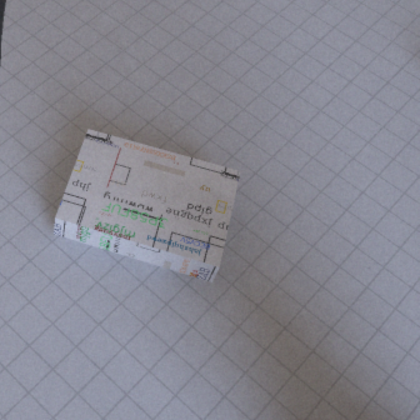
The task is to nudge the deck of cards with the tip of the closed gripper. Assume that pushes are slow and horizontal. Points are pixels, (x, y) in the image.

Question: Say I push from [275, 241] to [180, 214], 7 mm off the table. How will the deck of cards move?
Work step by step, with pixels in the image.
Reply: In the image, it goes mostly left.
The center of mass is at [147, 202].
The push's line passes through the center of mass.
Pushing left, through the center of mass, slides it with almost no turn.
Answer: It slides along with almost no turn.
